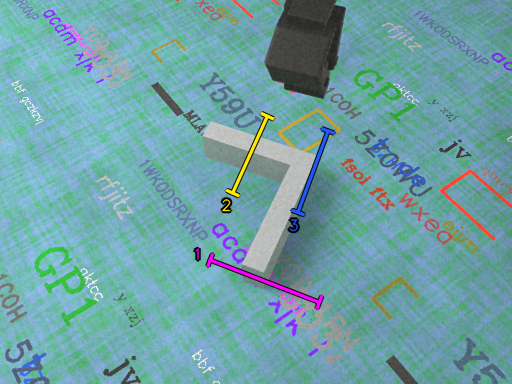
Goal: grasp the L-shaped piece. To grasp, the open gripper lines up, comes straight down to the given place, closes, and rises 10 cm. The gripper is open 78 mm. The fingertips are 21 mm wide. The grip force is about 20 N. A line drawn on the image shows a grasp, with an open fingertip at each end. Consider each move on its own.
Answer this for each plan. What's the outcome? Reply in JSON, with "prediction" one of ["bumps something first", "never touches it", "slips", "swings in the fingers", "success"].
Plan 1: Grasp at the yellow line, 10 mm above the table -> {"prediction": "success"}
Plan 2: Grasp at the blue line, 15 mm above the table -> {"prediction": "bumps something first"}
